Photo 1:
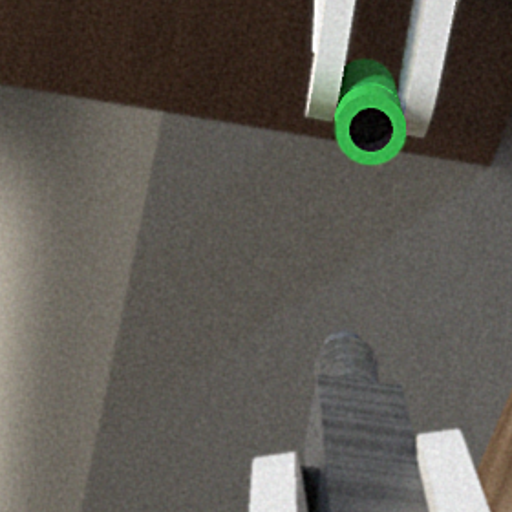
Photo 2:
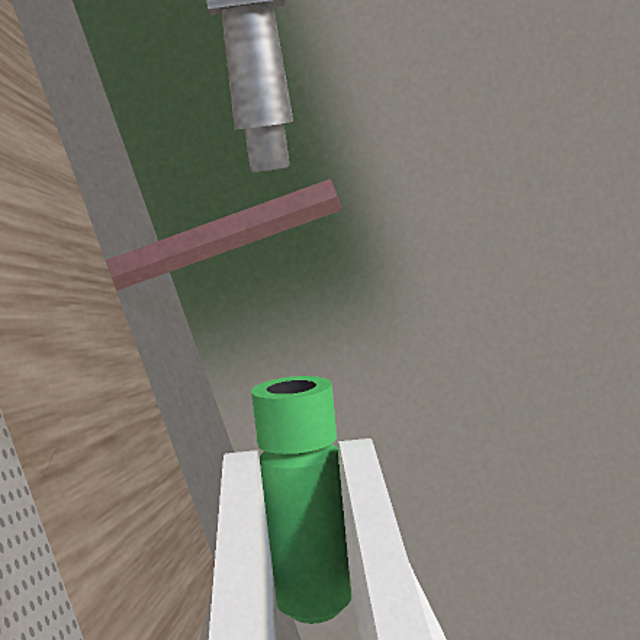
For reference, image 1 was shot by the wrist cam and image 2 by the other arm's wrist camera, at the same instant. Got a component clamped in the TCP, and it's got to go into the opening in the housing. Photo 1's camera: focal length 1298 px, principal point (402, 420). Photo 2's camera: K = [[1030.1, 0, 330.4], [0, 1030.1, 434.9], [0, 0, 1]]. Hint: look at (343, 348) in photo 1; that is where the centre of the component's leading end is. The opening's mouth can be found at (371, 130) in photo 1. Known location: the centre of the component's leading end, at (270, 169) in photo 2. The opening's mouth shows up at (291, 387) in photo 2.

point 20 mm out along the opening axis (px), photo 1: (377, 170)
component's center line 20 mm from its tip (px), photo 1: (354, 425)
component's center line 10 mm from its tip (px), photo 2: (257, 80)
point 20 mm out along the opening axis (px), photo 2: (270, 194)
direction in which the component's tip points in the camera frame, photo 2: [0.13, 0.94, 0.31]
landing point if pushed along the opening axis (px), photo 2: (288, 344)
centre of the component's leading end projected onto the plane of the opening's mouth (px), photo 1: (340, 287)
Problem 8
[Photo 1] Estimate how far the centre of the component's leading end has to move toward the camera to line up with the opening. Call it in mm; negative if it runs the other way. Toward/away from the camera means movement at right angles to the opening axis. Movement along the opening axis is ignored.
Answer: 20
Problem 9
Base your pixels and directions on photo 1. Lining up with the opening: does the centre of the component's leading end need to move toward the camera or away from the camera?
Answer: toward
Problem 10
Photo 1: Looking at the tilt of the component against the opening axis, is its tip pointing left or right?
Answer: left
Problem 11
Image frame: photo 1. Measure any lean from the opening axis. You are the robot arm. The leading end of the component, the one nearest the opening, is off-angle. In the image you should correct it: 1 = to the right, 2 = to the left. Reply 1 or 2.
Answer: 1
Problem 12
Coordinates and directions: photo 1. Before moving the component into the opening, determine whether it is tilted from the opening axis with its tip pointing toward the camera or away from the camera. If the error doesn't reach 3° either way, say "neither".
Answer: neither
